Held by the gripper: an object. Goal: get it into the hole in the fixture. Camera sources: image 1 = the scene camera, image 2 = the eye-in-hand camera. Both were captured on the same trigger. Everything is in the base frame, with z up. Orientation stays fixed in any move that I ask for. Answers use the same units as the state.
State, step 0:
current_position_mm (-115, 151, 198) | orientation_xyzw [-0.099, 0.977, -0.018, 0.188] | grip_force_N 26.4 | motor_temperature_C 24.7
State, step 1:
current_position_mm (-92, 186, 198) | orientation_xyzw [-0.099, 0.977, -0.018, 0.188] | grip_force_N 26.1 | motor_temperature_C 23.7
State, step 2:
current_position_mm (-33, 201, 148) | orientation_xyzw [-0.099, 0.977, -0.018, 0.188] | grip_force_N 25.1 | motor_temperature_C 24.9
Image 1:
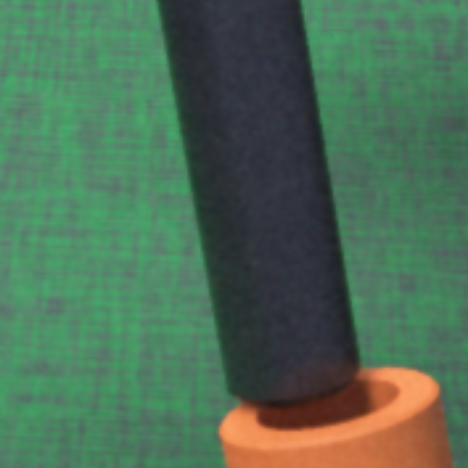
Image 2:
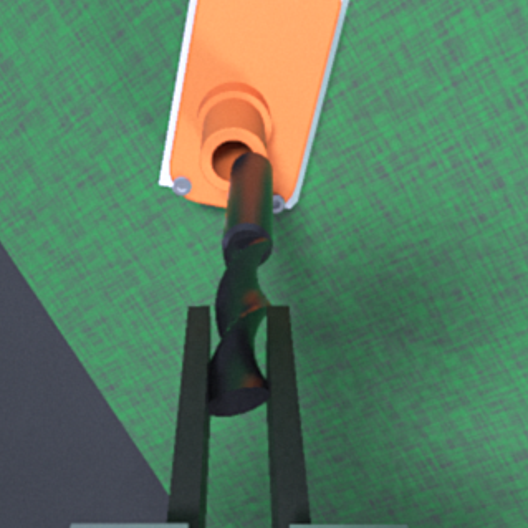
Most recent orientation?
[-0.099, 0.977, -0.018, 0.188]
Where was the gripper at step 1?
(-92, 186, 198)
